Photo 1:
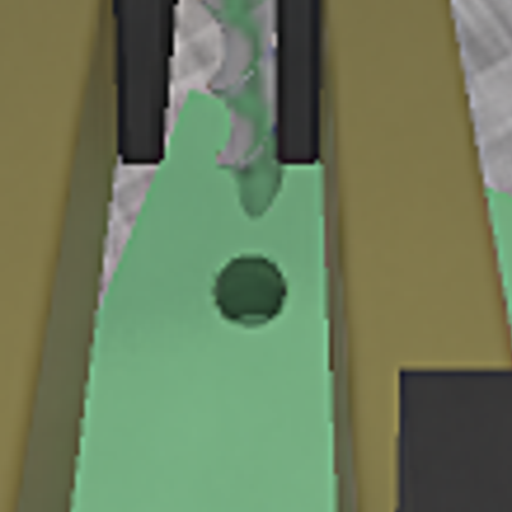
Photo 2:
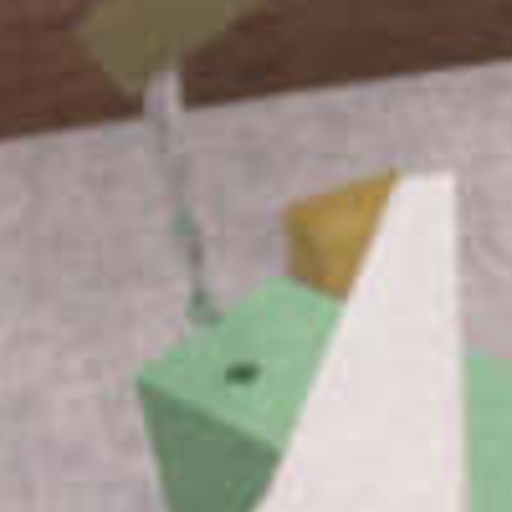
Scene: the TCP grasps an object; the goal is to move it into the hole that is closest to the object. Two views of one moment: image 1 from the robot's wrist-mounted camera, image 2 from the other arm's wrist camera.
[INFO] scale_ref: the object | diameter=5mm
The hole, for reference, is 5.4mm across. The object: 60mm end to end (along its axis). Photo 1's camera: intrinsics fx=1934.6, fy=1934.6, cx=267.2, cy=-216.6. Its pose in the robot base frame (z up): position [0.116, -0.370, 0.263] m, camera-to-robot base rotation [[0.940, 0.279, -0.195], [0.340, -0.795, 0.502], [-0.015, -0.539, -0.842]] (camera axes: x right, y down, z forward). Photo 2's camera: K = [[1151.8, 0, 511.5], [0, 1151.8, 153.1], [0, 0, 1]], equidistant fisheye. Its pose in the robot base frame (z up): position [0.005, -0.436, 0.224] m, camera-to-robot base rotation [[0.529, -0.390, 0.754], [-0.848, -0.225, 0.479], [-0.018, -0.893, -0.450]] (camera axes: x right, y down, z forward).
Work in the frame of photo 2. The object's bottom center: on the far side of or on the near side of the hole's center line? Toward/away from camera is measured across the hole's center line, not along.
far side

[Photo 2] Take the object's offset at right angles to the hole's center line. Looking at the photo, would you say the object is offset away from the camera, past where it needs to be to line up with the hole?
Yes
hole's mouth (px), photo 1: [250, 288]
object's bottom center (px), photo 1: [252, 187]
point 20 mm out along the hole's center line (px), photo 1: [243, 193]
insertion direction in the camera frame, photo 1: [0.02, 0.54, 0.84]
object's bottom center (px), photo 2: [204, 321]
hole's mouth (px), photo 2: [240, 371]
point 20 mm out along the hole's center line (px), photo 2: [220, 259]
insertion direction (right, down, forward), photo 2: [0.02, 0.89, 0.45]
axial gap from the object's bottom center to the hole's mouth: 8 mm
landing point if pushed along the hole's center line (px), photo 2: [212, 366]
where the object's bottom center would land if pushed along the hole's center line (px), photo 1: [254, 226]
